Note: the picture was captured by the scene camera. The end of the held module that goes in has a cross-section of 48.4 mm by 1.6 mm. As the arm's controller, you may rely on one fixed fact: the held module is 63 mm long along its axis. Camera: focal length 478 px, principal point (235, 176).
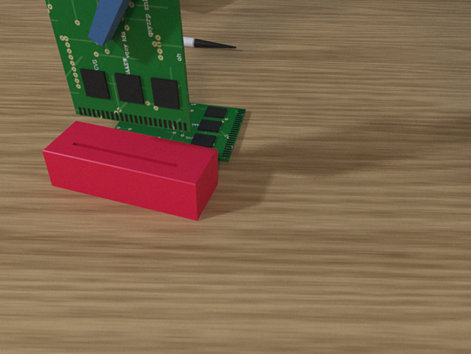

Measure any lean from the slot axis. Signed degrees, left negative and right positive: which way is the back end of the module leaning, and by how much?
-3°
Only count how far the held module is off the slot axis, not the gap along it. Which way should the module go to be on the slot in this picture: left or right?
left
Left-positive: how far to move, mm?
5 mm
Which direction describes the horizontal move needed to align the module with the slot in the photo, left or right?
Left
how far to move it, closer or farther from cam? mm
farther, 8 mm
